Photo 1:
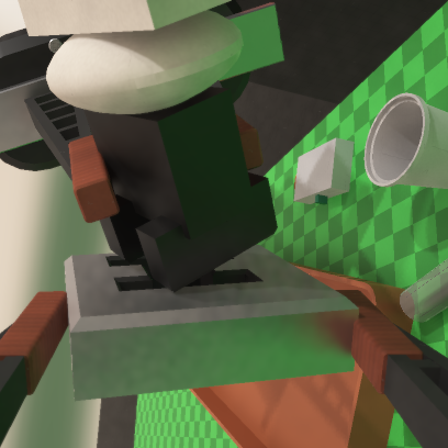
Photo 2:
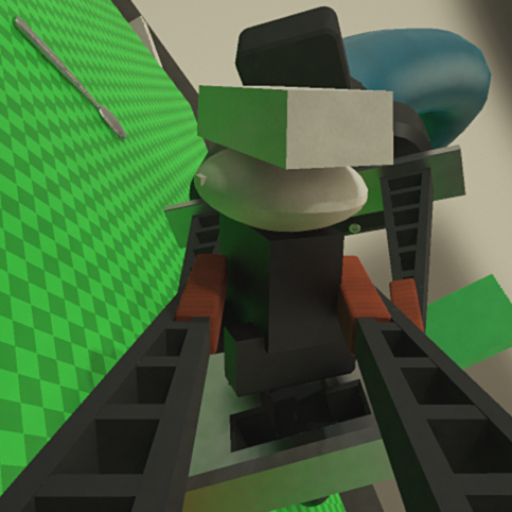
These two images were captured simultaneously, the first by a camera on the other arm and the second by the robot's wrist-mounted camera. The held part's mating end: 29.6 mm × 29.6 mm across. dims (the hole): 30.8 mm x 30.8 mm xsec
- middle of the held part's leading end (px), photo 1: (191, 244)
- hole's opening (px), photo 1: (177, 267)
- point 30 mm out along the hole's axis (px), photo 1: (176, 143)
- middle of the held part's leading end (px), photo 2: (273, 356)
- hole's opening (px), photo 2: (291, 382)
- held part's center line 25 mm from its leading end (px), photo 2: (275, 261)
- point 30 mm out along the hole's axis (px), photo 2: (257, 286)
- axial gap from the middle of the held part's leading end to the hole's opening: 6.5 mm
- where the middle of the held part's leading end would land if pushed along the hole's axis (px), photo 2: (279, 375)
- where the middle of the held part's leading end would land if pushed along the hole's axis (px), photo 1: (191, 270)
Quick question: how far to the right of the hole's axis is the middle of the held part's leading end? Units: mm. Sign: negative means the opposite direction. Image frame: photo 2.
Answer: -2.2
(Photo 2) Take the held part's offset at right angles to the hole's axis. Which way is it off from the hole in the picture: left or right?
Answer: Left
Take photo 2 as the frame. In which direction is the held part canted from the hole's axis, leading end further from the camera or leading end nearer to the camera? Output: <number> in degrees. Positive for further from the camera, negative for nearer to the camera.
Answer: -10
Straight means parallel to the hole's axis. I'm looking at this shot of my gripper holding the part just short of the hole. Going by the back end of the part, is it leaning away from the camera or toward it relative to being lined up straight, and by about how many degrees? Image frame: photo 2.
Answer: Away from the camera, 10°
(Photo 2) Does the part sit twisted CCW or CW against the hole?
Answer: It sits twisted 19° CCW.
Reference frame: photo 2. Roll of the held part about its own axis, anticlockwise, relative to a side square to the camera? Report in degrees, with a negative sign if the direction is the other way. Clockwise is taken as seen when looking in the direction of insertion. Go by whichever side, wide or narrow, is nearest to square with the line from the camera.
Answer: 23
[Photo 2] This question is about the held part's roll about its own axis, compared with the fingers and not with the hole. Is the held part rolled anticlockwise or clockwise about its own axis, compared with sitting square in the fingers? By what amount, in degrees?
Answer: 21° anticlockwise
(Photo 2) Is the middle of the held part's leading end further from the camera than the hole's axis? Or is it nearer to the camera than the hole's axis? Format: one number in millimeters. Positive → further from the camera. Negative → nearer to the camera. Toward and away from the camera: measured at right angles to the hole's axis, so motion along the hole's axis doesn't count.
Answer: 3.8
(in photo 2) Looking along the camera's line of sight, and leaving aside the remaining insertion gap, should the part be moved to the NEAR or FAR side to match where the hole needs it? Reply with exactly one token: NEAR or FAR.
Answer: NEAR
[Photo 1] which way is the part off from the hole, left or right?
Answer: right
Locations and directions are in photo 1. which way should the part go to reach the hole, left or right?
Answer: left
